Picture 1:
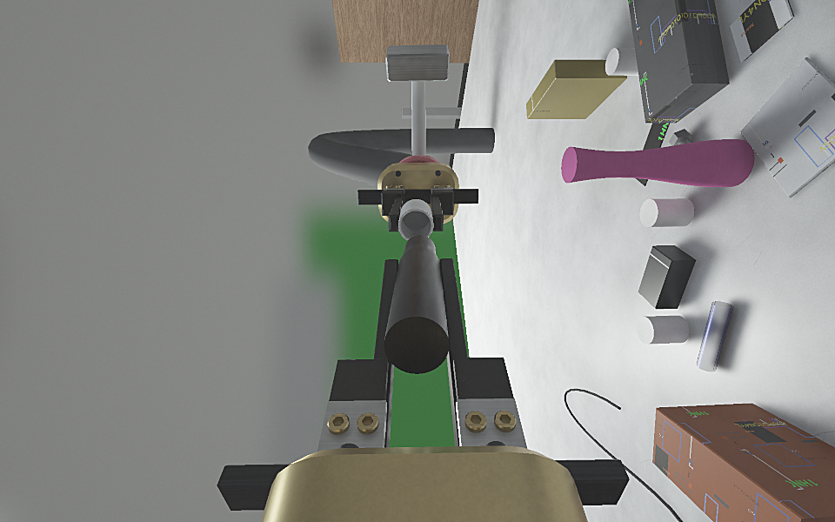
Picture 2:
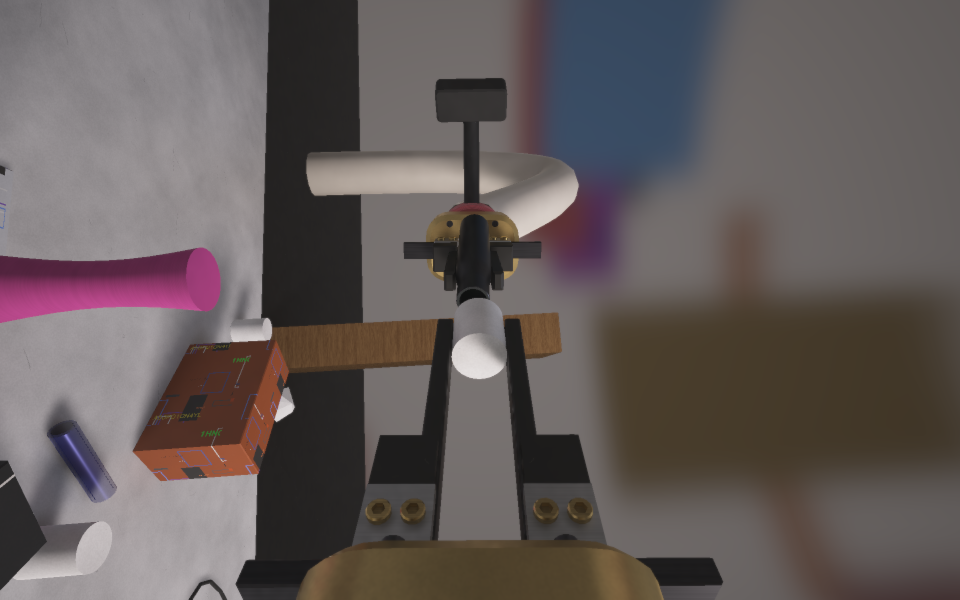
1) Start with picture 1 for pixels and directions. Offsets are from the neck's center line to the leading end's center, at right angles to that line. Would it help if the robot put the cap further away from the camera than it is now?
Yes
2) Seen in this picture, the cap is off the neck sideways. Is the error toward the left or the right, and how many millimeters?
Toward the left, 3.0 mm
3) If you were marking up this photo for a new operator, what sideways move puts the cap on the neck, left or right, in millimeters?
Right, 3.0 mm
